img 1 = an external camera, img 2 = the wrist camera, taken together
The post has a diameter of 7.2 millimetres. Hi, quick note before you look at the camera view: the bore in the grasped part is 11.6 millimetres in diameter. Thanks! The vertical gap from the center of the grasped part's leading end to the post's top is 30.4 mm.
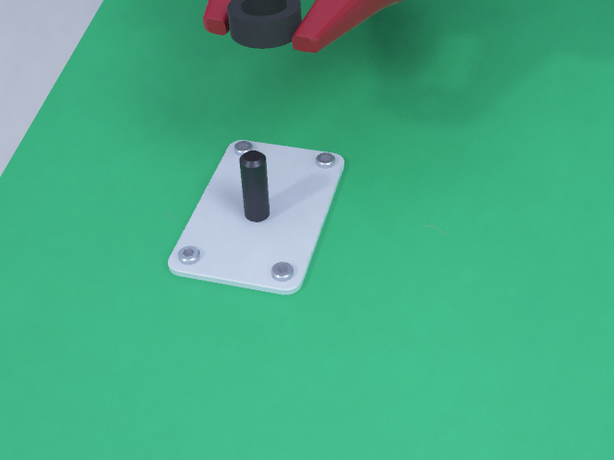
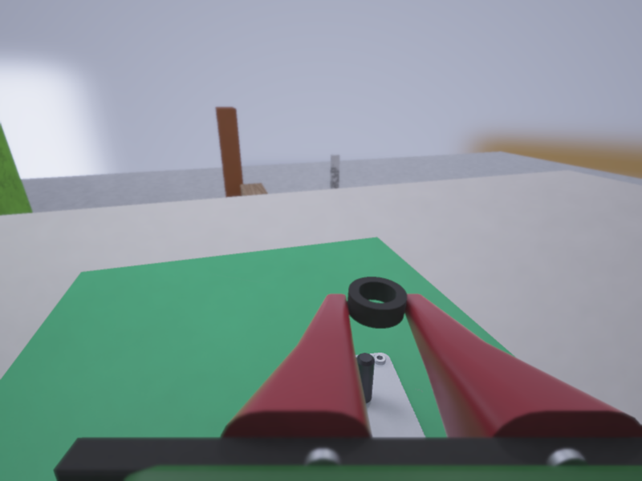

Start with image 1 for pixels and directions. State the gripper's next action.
Swing the grasped part's tail end 2.7° nearer to the camera, pivoting on its lower end. Move the grasped part 6 mm to the left and 11 mm nearer to the camera. Then push it straight on.
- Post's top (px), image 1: (252, 155)
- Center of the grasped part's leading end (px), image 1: (266, 31)
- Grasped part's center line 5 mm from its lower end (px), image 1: (264, 13)
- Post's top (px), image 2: (365, 357)
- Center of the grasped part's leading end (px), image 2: (374, 310)
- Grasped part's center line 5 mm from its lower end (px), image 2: (376, 297)
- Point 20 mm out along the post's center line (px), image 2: (368, 314)
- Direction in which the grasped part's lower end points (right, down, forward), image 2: [-0.04, 0.90, 0.42]
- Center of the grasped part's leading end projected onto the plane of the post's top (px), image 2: (369, 382)
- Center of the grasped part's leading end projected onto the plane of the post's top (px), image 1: (272, 129)
